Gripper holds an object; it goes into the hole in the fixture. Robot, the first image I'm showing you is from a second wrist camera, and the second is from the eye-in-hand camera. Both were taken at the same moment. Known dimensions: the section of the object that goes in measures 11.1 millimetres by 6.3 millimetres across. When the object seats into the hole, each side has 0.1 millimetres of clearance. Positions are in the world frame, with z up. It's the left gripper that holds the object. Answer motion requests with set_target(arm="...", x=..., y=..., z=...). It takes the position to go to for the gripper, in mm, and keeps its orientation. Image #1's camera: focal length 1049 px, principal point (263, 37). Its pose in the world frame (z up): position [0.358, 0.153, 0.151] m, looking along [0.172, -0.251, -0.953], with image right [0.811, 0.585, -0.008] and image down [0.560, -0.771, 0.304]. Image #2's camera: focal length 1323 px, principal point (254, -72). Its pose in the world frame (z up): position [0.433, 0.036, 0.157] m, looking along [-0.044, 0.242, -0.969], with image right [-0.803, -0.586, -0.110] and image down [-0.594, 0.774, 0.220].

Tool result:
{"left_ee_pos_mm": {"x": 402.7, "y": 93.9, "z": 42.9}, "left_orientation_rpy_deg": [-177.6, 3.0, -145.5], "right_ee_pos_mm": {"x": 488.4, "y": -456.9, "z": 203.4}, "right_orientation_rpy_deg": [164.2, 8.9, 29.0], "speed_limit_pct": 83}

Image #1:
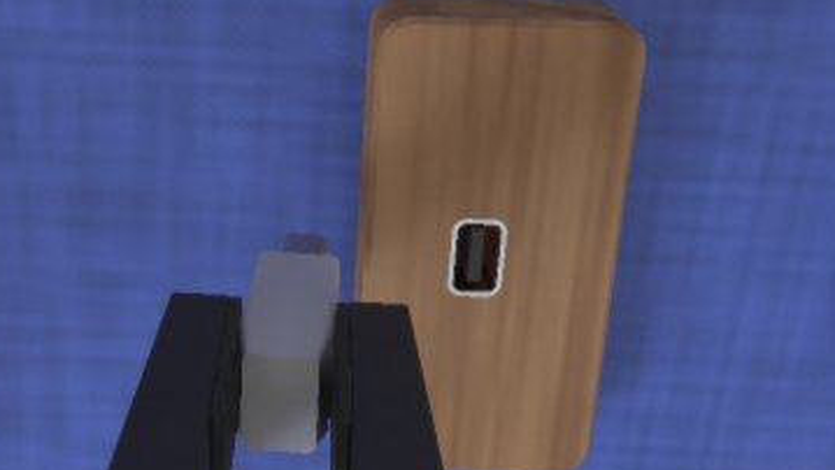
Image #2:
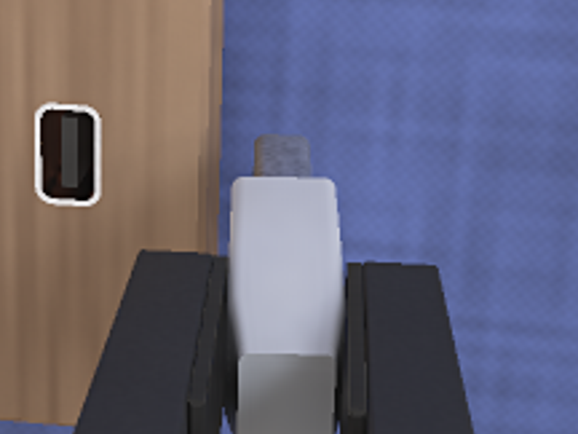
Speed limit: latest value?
83%
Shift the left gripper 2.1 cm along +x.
set_target(arm="left", x=423.7, y=93.9, z=42.9)
